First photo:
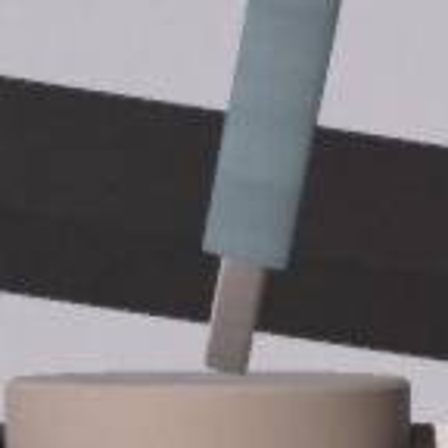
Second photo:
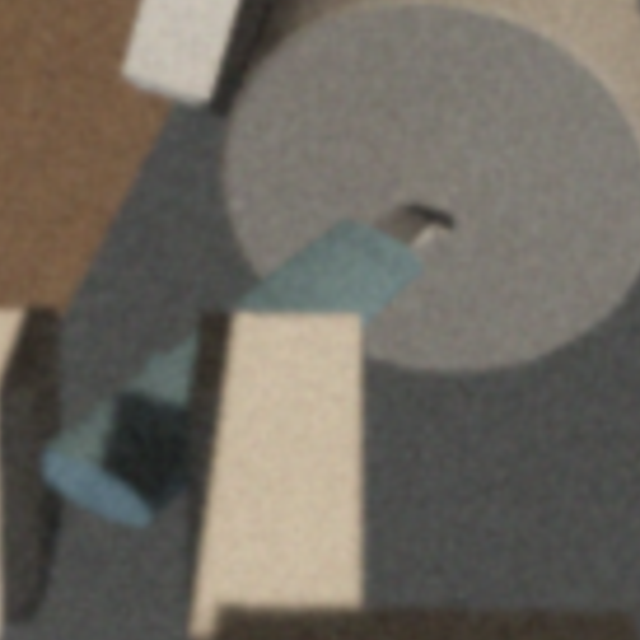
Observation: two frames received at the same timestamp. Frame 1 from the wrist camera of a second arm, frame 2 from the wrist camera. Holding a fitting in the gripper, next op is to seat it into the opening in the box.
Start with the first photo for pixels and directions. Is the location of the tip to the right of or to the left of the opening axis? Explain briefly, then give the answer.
Tip at [223, 369], opening at [210, 376]
Gap along the axis ≈ 0.5 mm
Pushed straight in, it lands at [223, 376]
Its miss has a component of 12.9 px to the right
Scale that way ≈ 11.94 px/mm
Offset = 12.9 / 11.94 = 1.1 mm
So: right

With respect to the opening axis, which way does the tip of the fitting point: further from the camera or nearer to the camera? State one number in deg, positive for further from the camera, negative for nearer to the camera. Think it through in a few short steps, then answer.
If it were straight, the fitting would be seen about 88° from end-on
It's seen about 70° from end-on
Its tail end leans 88 - 70 = 18° nearer to the camera, so its tip points further from the camera
So: 18

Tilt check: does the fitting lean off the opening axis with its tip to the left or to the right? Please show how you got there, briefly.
Tip at [223, 369]
20 mm back along its center line: [268, 137]
If it were straight, that would be at [222, 127]
The difference has a component of 44.6 px to the right
At about 12.25 px/mm, that's 44.6 / 12.25 = 3.6 mm
Its tail end leans asin(3.6 / 20) = 10° that way, so its tip points to the left
So: left
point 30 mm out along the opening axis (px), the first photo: [208, 11]
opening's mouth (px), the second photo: [427, 216]
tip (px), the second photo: [412, 219]
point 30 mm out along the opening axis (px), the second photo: [368, 451]
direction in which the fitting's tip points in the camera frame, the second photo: [0.29, -0.27, 0.92]
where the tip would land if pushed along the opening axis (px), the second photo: [413, 215]
